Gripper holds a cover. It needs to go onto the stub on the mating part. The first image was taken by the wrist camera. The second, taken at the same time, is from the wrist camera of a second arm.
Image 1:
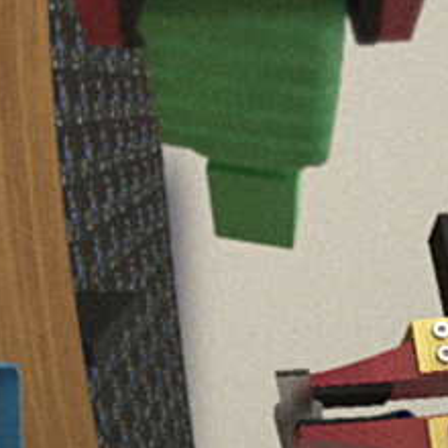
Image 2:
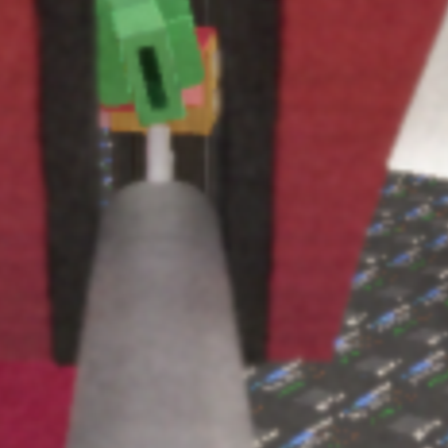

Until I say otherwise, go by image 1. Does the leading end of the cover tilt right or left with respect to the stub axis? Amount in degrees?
4° left
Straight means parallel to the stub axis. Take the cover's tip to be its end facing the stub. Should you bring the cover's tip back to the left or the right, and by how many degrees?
The right, 4°
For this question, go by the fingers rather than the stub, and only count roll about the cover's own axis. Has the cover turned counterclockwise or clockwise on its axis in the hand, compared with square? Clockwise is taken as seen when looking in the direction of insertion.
Clockwise
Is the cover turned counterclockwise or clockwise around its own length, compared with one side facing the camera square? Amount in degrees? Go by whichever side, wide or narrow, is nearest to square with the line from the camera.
14° clockwise
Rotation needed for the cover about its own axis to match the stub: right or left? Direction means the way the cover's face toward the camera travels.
Right
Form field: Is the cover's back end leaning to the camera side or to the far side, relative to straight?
The back end leans 5° to the camera side.
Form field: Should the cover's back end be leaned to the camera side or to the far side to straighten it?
The back end should be leaned 5° to the far side.
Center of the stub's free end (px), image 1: (292, 371)
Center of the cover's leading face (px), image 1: (257, 227)
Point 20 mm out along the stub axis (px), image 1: (287, 335)
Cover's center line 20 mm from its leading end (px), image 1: (254, 151)
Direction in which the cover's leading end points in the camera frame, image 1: [0.04, 0.73, 0.68]
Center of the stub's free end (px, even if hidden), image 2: (159, 173)
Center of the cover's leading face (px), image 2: (152, 78)
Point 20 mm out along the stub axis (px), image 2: (158, 124)
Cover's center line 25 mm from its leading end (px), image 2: (140, 38)
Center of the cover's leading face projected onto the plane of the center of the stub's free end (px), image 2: (150, 200)
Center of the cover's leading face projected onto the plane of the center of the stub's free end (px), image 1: (282, 375)
